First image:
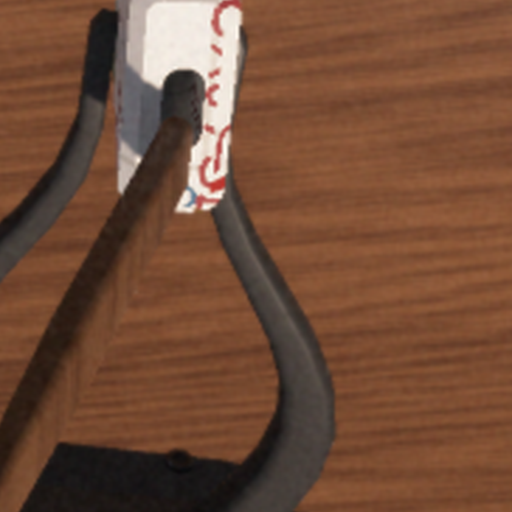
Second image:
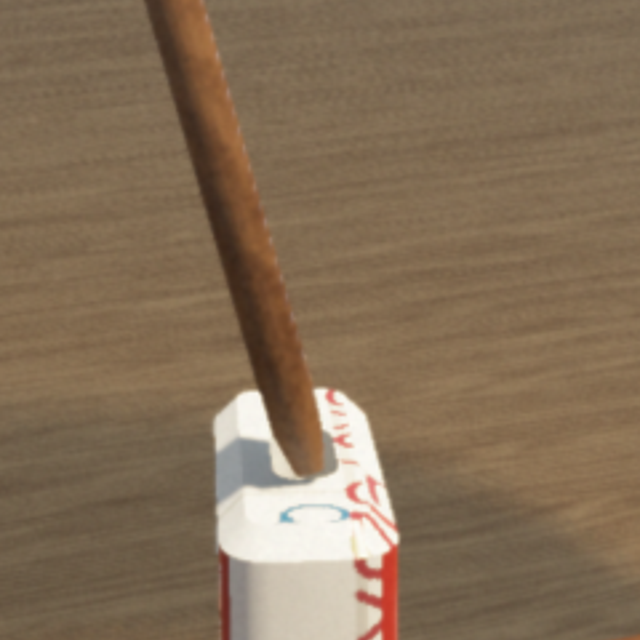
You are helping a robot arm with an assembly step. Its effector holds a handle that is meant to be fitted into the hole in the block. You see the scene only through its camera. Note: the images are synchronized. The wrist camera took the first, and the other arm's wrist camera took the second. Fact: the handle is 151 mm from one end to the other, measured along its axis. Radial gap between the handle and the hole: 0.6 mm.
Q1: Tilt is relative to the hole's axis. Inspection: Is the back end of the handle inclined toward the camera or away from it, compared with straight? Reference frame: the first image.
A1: The back end is inclined 8° toward the camera.
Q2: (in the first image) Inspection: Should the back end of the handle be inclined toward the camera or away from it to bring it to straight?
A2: The back end should be inclined 8° away from the camera.
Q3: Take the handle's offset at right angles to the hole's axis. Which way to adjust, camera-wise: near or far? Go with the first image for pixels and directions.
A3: Near.
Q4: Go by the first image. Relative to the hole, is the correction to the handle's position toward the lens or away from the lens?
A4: Toward the lens
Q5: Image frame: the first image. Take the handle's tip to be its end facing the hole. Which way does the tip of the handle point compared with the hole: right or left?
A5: Right
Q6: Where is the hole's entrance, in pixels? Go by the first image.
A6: (182, 109)
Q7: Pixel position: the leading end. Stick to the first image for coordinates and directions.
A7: (180, 143)
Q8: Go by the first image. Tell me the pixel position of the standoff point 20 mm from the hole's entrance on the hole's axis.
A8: (191, 192)
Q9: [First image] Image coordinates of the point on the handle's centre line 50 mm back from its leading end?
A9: (80, 333)
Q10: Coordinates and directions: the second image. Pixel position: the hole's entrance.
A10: (303, 451)
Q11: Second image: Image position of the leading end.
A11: (308, 463)
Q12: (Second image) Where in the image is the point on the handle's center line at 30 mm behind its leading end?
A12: (202, 95)
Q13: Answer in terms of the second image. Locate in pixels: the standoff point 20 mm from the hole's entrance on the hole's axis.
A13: (301, 212)
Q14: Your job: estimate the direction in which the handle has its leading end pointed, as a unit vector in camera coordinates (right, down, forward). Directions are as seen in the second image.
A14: [0.27, 0.95, 0.17]
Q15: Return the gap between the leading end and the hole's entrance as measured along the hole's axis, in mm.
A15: 0.8 mm
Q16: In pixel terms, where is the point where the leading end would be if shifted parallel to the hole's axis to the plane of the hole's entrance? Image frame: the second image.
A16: (308, 472)
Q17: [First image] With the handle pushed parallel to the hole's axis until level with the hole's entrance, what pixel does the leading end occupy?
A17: (180, 140)
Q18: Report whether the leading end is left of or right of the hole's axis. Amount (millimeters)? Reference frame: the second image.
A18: right, 0.4 mm
